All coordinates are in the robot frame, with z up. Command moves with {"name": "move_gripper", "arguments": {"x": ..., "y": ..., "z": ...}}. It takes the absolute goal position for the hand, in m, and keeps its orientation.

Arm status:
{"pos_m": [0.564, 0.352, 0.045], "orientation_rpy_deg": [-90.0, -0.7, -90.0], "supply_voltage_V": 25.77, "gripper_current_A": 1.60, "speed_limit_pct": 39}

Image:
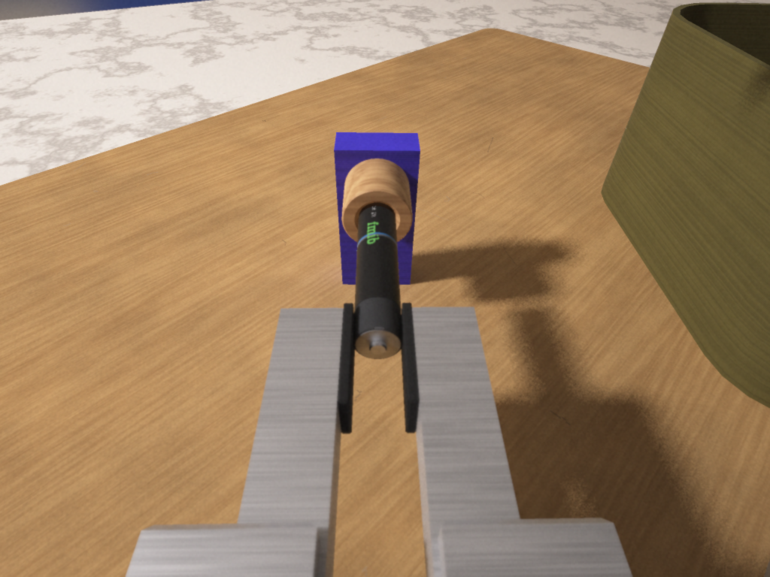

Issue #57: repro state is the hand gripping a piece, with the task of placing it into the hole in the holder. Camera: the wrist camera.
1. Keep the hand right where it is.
{"name": "move_gripper", "arguments": {"x": 0.564, "y": 0.352, "z": 0.045}}

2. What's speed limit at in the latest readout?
39%
